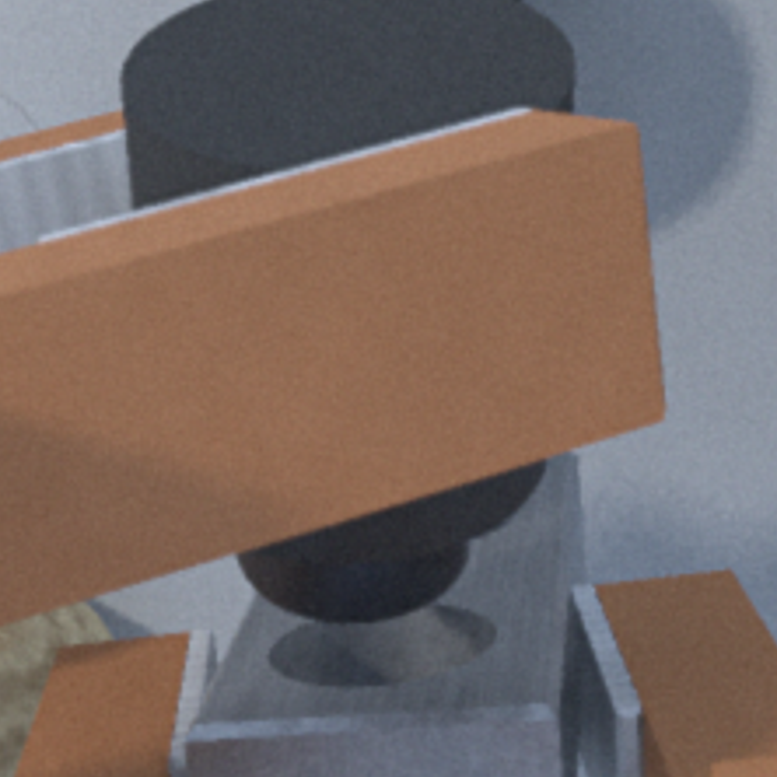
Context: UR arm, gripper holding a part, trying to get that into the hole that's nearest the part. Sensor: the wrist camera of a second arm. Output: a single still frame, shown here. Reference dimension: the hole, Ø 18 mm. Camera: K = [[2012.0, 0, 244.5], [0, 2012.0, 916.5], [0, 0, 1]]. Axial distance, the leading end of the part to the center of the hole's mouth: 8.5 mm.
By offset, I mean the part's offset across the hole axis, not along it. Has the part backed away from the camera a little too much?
No
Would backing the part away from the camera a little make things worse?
No
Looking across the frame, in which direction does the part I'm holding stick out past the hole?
To the left.
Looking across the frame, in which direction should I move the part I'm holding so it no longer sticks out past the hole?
To the right.
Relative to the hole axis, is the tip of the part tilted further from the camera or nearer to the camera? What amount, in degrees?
further, 19°
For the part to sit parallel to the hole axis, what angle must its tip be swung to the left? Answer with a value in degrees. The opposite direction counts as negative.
-5
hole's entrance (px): (381, 643)
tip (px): (353, 554)
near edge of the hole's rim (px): (386, 684)
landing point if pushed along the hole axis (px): (365, 659)
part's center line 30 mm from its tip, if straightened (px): (305, 131)
